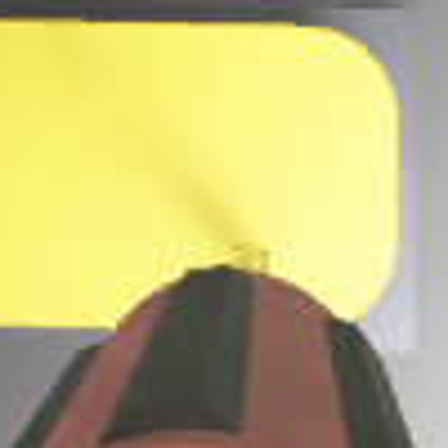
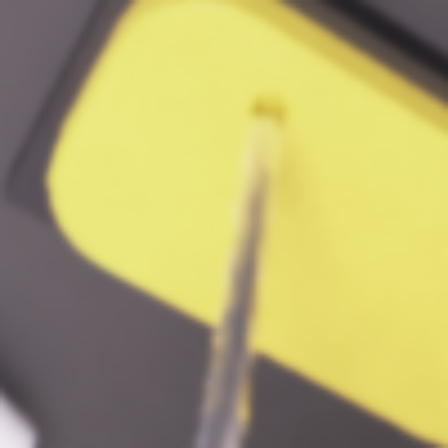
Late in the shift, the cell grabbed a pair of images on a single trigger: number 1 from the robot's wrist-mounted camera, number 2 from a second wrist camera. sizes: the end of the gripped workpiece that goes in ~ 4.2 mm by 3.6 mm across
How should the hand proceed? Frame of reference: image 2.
It's lined up and straight, so guide it straight in.
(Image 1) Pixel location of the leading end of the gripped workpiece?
[250, 264]
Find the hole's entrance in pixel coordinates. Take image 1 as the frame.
[250, 261]
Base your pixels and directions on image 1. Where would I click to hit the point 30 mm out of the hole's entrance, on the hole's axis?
[246, 295]
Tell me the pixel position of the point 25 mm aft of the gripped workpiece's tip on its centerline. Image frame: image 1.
[246, 294]
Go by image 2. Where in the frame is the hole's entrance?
[268, 112]
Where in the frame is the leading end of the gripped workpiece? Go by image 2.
[266, 132]
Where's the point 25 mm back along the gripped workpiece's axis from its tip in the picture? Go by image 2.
[246, 263]
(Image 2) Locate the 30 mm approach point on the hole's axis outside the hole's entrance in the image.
[245, 269]
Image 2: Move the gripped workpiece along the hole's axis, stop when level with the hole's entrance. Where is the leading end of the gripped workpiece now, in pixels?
[268, 113]
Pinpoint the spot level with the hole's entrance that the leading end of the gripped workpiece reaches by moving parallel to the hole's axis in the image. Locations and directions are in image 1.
[250, 261]
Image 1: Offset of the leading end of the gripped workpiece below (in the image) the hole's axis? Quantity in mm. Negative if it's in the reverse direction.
-0.1
